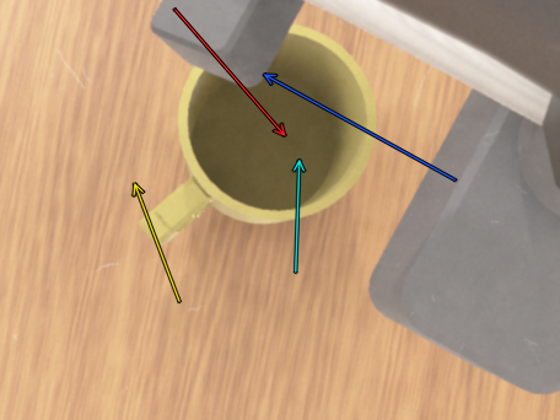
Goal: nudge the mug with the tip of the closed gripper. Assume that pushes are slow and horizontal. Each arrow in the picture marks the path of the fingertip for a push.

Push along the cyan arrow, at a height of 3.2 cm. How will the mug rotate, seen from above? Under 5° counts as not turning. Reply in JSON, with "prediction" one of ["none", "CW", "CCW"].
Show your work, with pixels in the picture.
The push goes from (295, 272) to (299, 160).
In the picture, it goes mostly up.
The center of mass is at (256, 145).
The push's line passes right of the center of mass.
Pushing up, right of the center of mass, turns it counterclockwise.
Answer: {"prediction": "CCW"}
